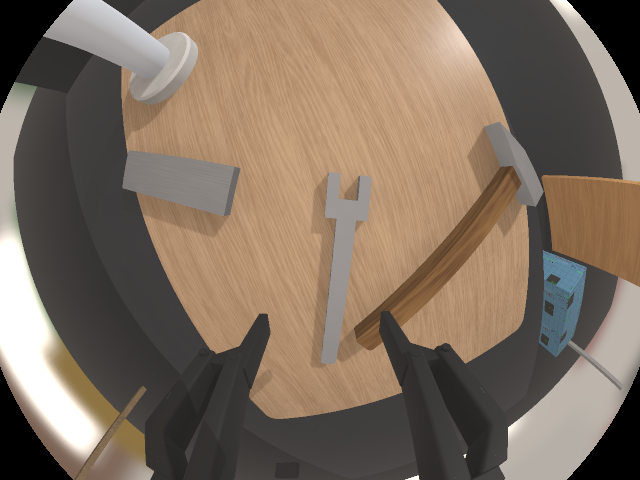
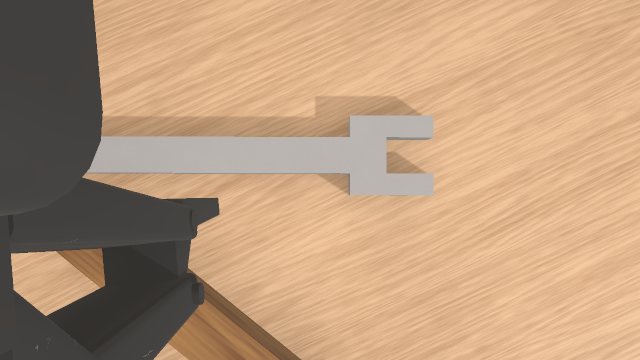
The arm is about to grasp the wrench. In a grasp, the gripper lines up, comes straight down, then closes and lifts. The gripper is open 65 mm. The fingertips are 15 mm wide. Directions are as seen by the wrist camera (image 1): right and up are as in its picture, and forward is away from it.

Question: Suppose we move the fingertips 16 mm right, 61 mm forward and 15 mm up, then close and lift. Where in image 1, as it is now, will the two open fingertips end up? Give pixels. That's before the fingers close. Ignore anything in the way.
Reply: (303, 280) and (379, 278)

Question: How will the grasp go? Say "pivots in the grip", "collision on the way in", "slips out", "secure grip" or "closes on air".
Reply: closes on air

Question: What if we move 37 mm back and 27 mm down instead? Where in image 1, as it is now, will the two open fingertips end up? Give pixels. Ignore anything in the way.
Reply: (257, 400) and (393, 397)

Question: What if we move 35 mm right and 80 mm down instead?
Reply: (327, 419) and (412, 408)
